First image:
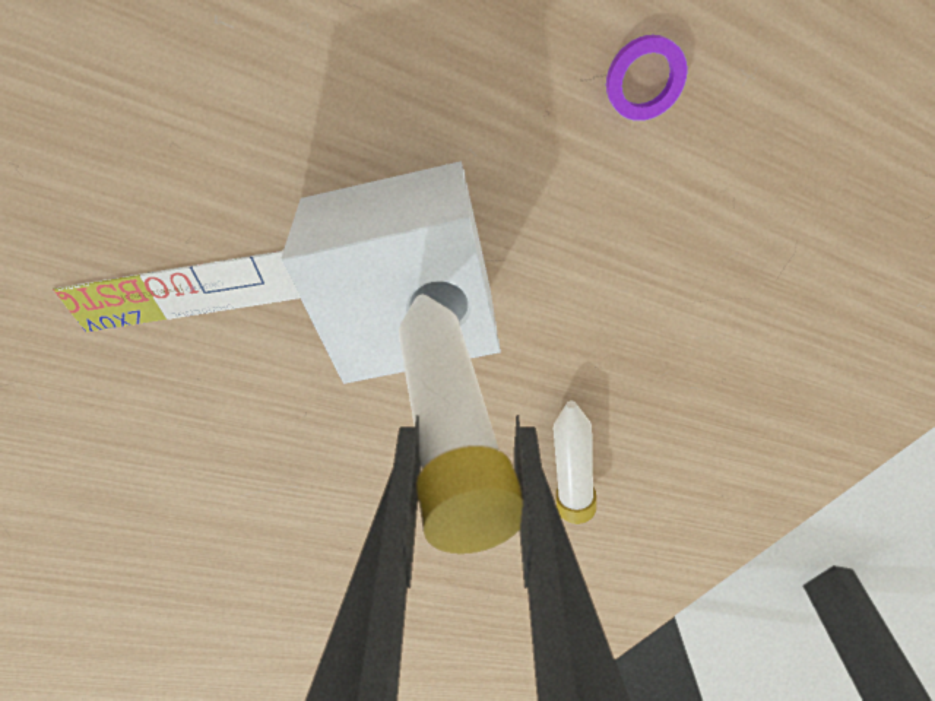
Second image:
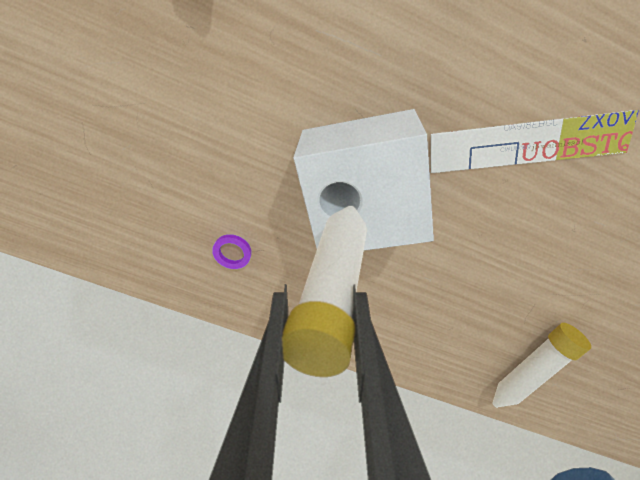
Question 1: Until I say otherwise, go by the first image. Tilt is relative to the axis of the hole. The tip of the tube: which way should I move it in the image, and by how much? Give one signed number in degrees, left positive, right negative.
-7.2°
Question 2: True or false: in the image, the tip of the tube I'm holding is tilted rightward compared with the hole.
False
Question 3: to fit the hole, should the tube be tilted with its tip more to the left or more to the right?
right
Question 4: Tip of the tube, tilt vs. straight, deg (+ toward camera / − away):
-2.8°
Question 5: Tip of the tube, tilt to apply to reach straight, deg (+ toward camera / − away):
2.8°
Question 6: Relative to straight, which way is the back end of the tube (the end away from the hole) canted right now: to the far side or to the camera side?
Camera side
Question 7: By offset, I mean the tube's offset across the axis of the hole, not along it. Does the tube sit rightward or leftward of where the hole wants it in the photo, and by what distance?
Leftward, 6.4 mm
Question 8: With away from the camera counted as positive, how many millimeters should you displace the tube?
4.3 mm
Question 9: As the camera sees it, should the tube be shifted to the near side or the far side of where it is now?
the far side
